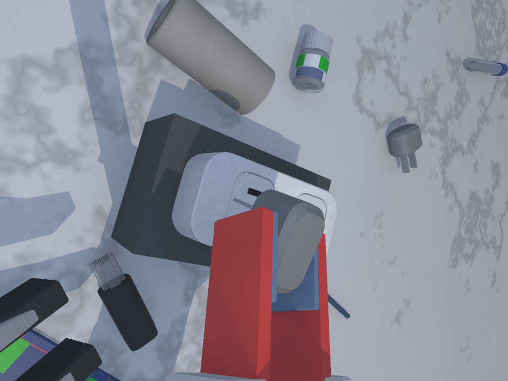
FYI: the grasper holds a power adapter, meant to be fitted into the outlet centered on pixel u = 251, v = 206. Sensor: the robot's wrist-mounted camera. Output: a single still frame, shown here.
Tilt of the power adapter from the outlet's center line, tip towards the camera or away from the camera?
towards
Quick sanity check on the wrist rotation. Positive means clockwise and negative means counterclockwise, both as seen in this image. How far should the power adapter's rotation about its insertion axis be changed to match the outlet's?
-5°
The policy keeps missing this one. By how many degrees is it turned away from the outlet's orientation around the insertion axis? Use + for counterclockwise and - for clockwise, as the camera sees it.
-5°
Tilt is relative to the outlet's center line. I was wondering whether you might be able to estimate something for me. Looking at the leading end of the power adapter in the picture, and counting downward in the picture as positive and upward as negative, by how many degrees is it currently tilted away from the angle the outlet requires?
-9°
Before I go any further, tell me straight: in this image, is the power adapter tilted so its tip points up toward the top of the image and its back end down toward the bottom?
Yes
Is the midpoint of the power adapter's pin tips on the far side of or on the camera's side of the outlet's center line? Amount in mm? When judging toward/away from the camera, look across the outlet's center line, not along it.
camera's side, 14 mm
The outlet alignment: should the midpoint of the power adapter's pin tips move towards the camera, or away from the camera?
away
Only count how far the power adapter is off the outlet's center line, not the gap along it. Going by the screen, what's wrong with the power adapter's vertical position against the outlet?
It's low
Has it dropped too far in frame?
Yes
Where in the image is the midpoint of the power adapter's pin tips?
(232, 215)
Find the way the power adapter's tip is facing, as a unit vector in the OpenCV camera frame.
[-0.60, -0.24, 0.76]
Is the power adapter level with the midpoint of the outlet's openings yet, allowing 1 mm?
no
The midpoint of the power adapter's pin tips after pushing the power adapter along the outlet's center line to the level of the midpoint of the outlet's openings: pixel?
(222, 213)
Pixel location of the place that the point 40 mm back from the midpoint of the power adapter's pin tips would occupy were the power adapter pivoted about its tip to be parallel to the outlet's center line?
(297, 230)
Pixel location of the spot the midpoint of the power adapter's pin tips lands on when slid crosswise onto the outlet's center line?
(261, 208)
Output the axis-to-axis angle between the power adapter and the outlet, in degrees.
11 deg
